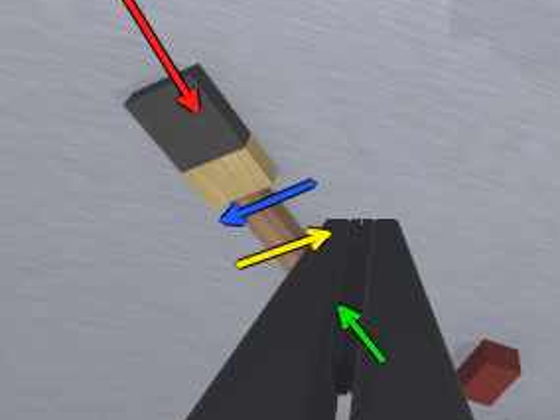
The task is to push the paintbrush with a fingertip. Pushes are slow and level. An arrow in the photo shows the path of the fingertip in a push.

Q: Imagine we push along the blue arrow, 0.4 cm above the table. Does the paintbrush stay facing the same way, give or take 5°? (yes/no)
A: no
